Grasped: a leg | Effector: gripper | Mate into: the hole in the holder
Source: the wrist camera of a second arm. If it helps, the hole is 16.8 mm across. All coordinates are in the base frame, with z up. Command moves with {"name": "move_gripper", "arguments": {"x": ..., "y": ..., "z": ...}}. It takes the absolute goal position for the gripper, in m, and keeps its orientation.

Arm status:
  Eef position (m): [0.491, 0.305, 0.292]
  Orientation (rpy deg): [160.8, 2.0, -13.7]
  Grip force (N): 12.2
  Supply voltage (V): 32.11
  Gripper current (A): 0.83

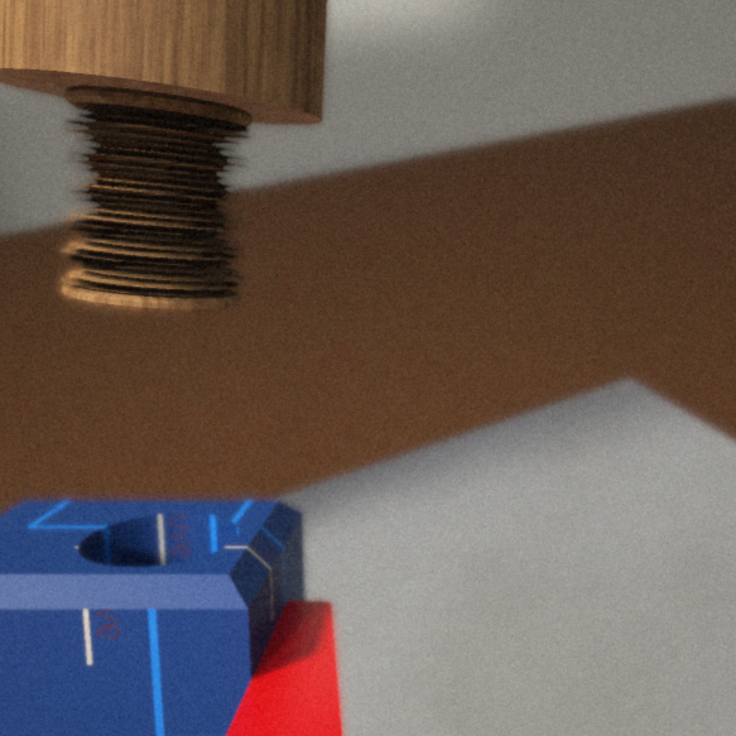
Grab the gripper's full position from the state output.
[0.491, 0.305, 0.292]
